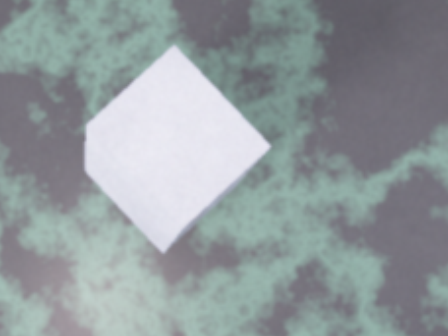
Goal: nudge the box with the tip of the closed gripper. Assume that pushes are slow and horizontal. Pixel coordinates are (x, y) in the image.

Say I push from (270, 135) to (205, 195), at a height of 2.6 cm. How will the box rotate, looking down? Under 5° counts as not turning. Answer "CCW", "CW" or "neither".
CW
